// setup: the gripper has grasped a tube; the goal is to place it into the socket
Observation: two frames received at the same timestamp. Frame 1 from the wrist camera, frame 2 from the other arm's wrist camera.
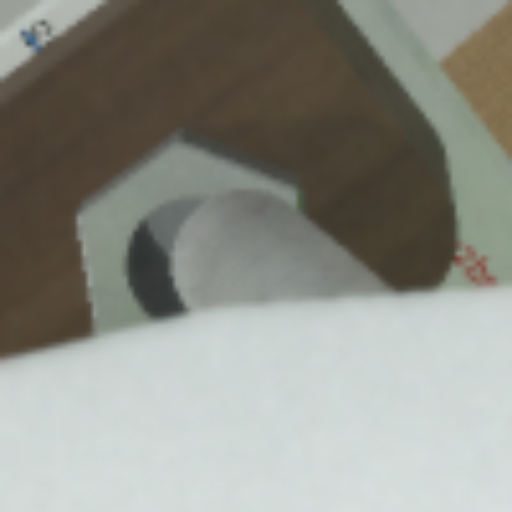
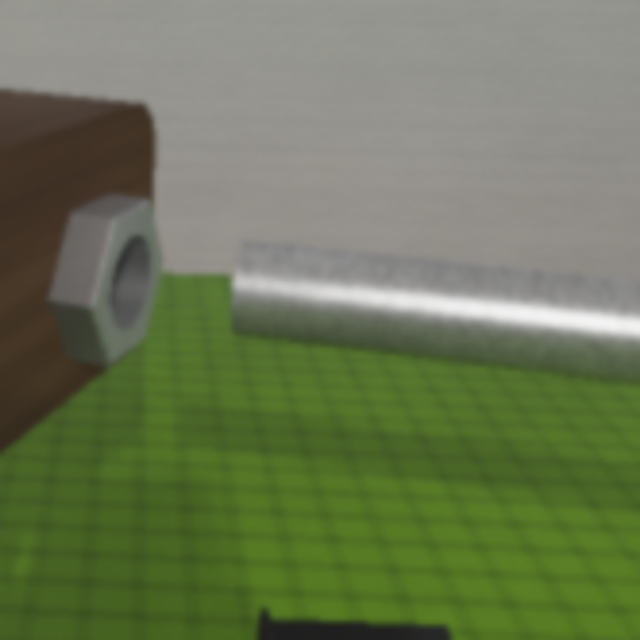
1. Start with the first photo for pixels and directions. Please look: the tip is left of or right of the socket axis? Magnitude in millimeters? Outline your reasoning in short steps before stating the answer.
Tip at [245, 263], socket at [197, 266]
Gap along the axis ≈ 13.6 mm
Pushed straight in, it lands at [250, 229]
Its miss has a component of 54.5 px right
Scale that way ≈ 10.69 px/mm
Offset = 54.5 / 10.69 = 5.1 mm
=> 5.1 mm right
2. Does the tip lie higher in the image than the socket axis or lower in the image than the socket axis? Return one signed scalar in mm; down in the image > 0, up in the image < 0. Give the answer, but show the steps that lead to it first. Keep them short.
Tip at [245, 263], socket at [197, 266]
Gap along the axis ≈ 13.6 mm
Pushed straight in, it lands at [250, 229]
Its miss has a component of 35.7 px up in the image
Scale that way ≈ 10.38 px/mm
Offset = 35.7 / 10.38 = 3.4 mm
=> -3.4
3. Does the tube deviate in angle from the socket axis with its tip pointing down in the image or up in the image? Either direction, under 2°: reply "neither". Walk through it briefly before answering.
Tip at [245, 263]
20 mm back along its center line: [271, 292]
If it were straight, that would be at [237, 318]
The difference has a component of 24.4 px up in the image
At about 11.74 px/mm, that's 24.4 / 11.74 = 2.1 mm
Its tail end leans asin(2.1 / 20) = 6° that way, so its tip points down in the image
=> down
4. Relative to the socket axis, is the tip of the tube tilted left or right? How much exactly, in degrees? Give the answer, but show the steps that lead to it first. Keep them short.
Tip at [245, 263]
20 mm back along its center line: [271, 292]
If it were straight, that would be at [237, 318]
The difference has a component of 35.4 px right
At about 12.16 px/mm, that's 35.4 / 12.16 = 2.9 mm
Its tail end leans asin(2.9 / 20) = 8° that way, so its tip points left
=> 8° left
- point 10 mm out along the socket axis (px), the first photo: [191, 291]
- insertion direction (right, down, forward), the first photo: [-0.07, -0.28, 0.96]
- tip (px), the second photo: [239, 287]
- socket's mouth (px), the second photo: [131, 282]
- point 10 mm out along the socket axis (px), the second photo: [199, 294]
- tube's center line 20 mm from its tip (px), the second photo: [389, 304]
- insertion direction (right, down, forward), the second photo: [-0.89, -0.16, 0.43]
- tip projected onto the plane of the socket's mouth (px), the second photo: [148, 272]
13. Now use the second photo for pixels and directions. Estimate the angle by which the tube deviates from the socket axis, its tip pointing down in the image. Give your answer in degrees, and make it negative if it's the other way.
3
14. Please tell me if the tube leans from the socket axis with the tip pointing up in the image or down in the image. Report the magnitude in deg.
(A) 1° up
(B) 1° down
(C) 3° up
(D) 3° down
D
